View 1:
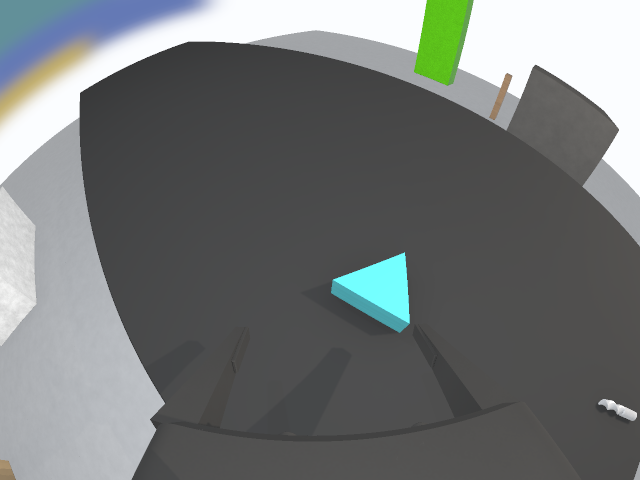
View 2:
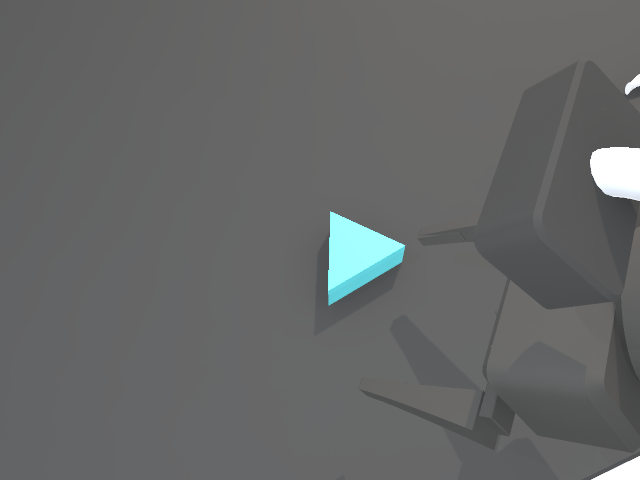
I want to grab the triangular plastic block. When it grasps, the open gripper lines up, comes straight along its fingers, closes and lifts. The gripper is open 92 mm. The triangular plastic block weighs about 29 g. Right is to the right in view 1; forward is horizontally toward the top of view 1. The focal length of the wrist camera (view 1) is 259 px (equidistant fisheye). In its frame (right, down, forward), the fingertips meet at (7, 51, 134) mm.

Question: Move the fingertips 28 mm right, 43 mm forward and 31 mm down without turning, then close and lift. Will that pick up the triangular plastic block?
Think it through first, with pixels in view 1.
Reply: Open fingertips: (303, 287) and (424, 284)
Their height above the table: 10 mm
Way in: clear.
The fingers overlap it by 25 mm from their tips.
Width at the pads: 52 mm
Once gripped, the pads press on it head-on.
Weight: about 29 g
Center of mass: (380, 290)
The pads can hold that.
Answer: Yes.

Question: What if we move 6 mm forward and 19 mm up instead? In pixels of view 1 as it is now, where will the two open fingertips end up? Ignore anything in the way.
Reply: (242, 310) and (423, 307)

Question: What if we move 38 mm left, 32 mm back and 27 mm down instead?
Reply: (199, 383) and (343, 391)

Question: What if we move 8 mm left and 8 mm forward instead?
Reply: (237, 318) and (398, 317)

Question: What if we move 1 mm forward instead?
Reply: (249, 330) and (413, 327)

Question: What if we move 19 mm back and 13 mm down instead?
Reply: (251, 368) and (409, 365)
